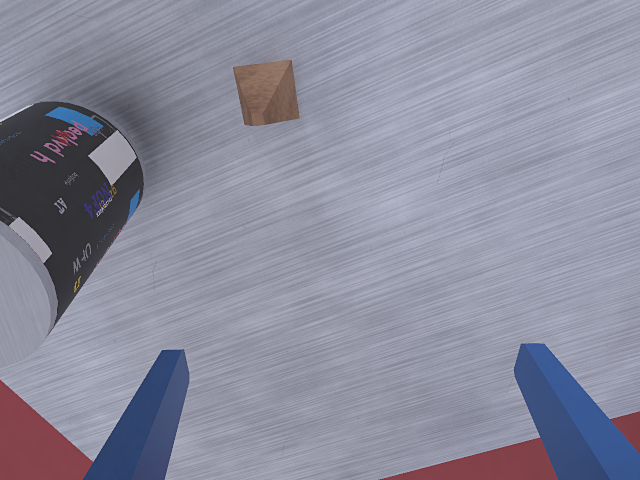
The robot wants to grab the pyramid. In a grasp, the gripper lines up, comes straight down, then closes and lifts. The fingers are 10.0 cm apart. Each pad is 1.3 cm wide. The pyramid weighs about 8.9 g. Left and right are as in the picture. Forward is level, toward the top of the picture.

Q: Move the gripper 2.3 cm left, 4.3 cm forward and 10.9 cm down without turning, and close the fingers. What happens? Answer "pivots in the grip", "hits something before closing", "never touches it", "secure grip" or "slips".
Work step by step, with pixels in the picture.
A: Open fingertips: (177, 116) and (398, 113)
Their height above the table: 2.7 cm
Way in: clear.
The fingers overlap it by 1.8 cm from their tips.
Width at the pads: 1.3 cm
Once gripped, the pads press on it about 15° from head-on.
Weight: about 8.9 g
Center of mass: (264, 100), 0.2 cm horizontally from the middle of where it's gripped
The pads can hold that.
Answer: secure grip
